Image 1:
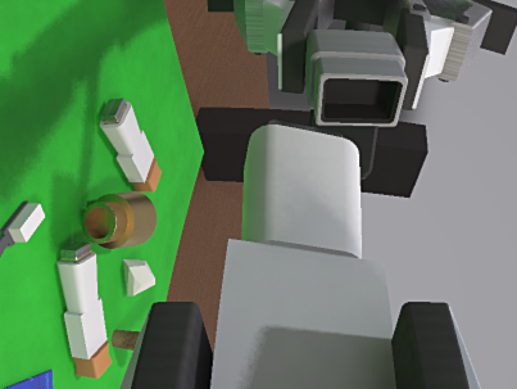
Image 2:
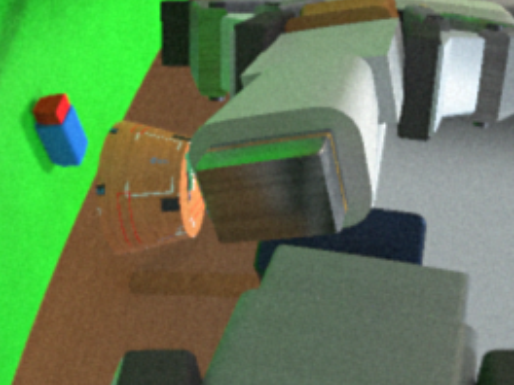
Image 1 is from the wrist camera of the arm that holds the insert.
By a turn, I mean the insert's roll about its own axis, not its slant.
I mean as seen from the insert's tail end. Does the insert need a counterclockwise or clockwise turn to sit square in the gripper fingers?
counterclockwise
